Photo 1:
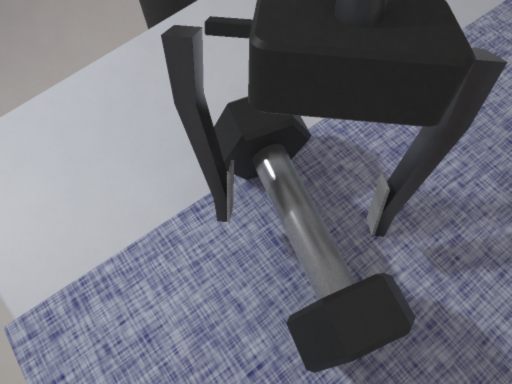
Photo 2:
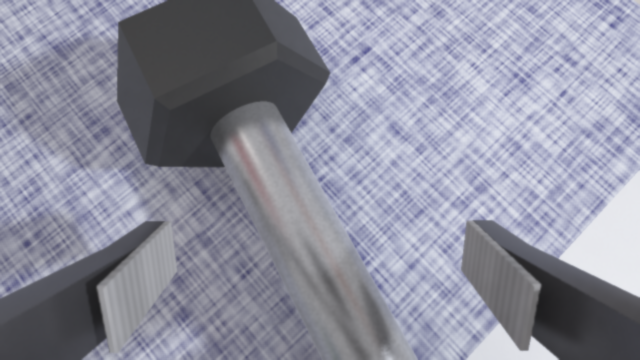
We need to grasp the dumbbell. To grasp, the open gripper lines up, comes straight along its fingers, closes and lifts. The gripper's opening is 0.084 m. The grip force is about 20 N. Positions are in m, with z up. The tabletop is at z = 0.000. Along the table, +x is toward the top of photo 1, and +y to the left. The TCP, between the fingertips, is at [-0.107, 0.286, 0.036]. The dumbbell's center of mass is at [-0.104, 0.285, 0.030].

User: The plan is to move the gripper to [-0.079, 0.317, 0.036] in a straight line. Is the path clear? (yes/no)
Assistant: yes
